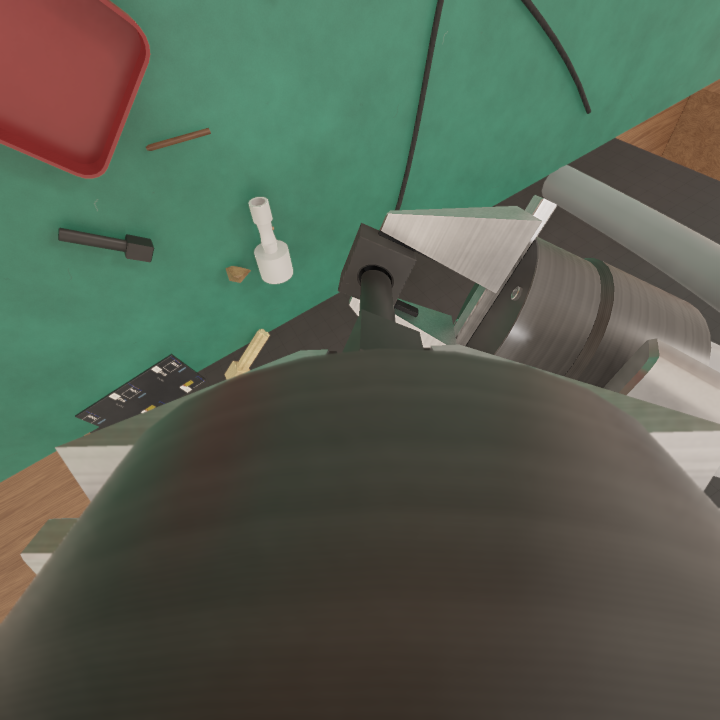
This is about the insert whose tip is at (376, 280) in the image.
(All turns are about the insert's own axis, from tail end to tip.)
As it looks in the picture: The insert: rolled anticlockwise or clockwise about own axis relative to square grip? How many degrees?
clockwise, 26°
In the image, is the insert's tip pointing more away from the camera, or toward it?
away
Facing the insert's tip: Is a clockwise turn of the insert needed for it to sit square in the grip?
yes
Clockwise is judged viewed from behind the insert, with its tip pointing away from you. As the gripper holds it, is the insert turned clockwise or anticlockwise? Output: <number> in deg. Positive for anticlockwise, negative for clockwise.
-26
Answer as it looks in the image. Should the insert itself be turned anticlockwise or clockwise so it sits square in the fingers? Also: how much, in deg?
anticlockwise, 26°
